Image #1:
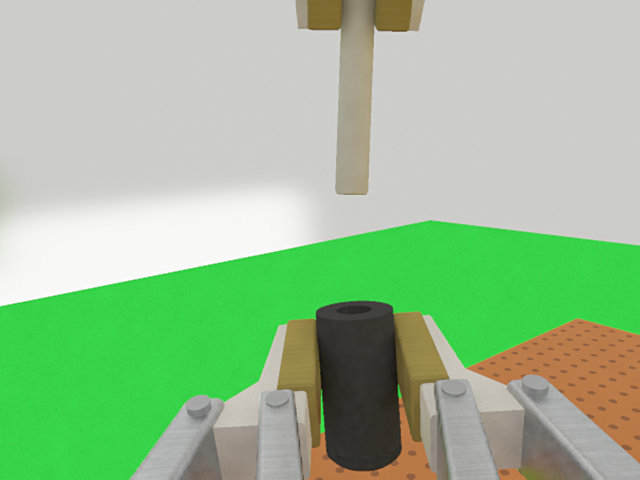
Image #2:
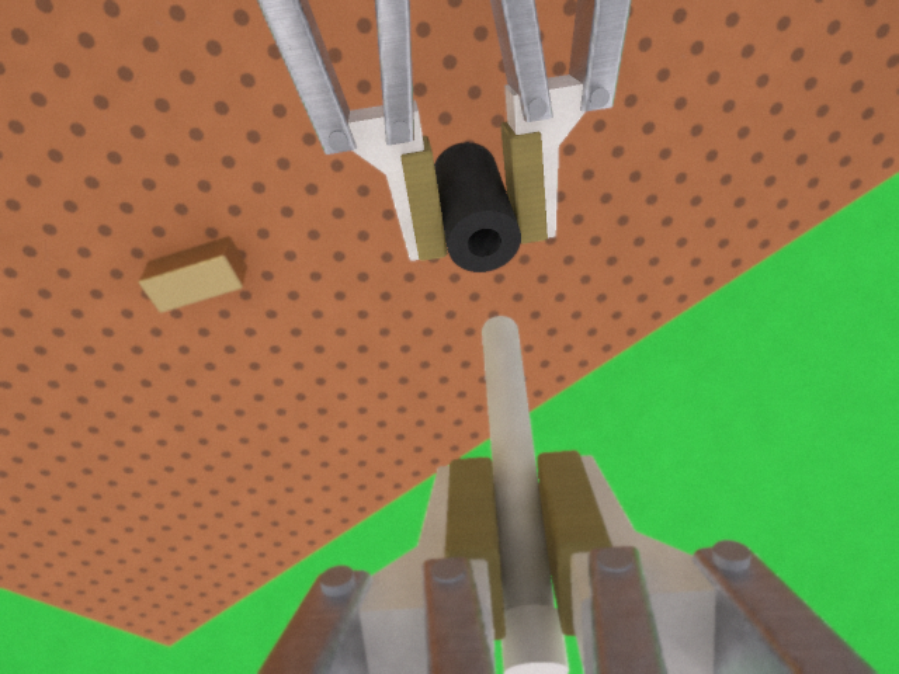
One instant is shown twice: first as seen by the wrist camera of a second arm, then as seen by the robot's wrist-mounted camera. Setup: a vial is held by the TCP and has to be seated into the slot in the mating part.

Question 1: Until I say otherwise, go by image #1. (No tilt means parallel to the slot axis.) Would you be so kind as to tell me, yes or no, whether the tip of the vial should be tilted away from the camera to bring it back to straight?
Yes

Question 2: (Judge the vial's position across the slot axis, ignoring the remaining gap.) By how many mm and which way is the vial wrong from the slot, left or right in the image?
1 mm right

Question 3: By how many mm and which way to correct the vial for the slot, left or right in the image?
1 mm left

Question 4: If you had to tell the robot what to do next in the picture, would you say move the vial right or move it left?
I'd say move it left.

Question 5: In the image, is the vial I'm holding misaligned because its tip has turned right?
No

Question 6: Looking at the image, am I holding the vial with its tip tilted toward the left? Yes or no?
Yes

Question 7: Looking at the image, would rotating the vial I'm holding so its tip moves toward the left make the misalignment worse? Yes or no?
Yes

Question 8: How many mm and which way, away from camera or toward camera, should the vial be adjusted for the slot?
3 mm toward the camera.
